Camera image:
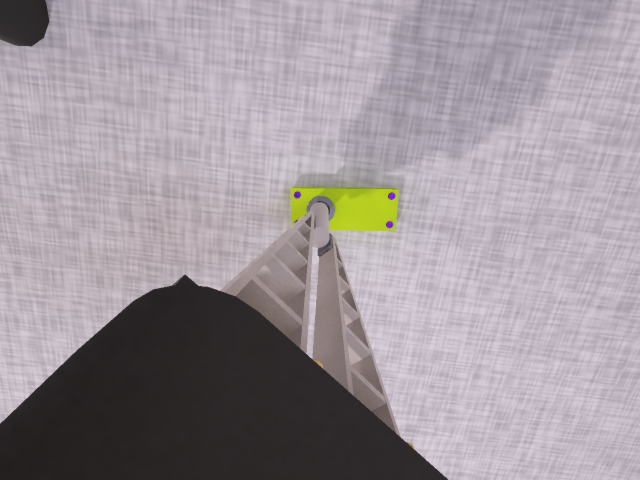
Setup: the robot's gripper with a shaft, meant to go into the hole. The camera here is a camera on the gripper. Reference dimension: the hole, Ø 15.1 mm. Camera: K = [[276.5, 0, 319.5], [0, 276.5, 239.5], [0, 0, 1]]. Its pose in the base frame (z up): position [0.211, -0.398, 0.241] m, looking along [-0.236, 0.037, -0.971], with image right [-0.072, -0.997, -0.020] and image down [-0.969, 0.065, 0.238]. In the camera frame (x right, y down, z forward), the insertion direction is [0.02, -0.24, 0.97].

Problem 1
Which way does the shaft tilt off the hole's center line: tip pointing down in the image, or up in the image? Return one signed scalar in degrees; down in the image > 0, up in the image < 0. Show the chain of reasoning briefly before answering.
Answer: Tip at (319, 211)
50 mm back along its center line: (317, 237)
If it were straight, that would be at (317, 222)
The difference has a component of 15.3 px down in the image
At about 1.62 px/mm, that's 15.3 / 1.62 = 9.4 mm
Its back end leans asin(9.4 / 50) = 11° that way, so its tip points up in the image
So: -11
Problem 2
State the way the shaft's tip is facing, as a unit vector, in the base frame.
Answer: [0.19, -0.01, -0.98]
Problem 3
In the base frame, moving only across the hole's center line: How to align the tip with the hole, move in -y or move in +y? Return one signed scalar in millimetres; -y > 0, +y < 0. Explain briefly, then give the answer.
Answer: Move right ≈ 0.9 mm, along [-0.07, -1.00, 0.00]
Move down in the image ≈ 1.0 mm, along [-1.00, 0.07, 0.00]
y: 0.9 × -1.0 + 1.0 × 0.07 = -0.8 mm
So: 0.8
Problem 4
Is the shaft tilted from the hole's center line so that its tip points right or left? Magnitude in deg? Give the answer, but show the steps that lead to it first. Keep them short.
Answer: Tip at (319, 211)
50 mm back along its center line: (317, 237)
If it were straight, that would be at (317, 222)
The difference has a component of 0.4 px right
At about 1.66 px/mm, that's 0.4 / 1.66 = 0.2 mm
Its back end leans asin(0.2 / 50) = 0° that way
So: 0°
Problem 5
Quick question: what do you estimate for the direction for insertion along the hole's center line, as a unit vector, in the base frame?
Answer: [0.00, 0.00, -1.00]
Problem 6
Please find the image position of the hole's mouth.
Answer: (320, 210)
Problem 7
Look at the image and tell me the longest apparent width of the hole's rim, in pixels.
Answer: 19 px
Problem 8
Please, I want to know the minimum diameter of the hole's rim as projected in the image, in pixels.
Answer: 18 px
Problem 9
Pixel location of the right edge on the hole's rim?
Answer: (330, 210)
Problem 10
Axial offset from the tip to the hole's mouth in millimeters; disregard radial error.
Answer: Can't tell exactly from nearly end-on: probably 6 to 29 mm. A look from the side would help.
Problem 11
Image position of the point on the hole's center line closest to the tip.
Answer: (320, 212)
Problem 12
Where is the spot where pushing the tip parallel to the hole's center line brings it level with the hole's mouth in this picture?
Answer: (319, 209)
